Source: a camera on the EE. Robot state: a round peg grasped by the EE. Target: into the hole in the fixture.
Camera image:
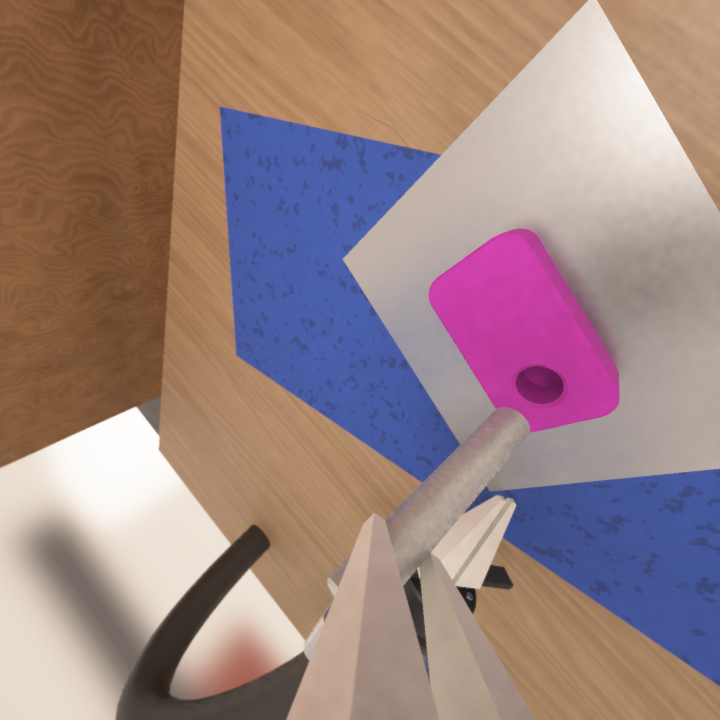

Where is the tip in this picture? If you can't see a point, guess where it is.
(511, 421)
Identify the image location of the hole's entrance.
(538, 387)
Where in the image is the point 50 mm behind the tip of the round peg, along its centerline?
(425, 515)
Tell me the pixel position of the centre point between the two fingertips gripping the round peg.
(402, 539)
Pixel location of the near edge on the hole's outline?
(545, 368)
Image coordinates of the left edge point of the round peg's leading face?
(496, 413)
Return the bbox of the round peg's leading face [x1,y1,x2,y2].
[495, 407, 528, 436]
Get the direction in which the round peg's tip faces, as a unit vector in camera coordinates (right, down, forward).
[0.74, -0.46, 0.50]
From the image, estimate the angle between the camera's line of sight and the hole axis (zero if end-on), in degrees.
28 degrees
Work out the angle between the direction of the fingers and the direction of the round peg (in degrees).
53 degrees
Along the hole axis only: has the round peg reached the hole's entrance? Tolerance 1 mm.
No
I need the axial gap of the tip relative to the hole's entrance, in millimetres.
23 mm
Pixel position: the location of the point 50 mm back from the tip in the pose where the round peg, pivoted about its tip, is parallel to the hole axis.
(466, 524)
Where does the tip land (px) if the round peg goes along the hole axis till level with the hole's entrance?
(523, 394)
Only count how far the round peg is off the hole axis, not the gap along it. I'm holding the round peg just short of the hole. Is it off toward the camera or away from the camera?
It's off away from the camera.
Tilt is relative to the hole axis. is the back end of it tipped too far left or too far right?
left
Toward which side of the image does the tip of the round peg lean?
Right
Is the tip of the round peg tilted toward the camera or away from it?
toward
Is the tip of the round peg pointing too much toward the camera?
Yes
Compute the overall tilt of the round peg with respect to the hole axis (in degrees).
16 degrees
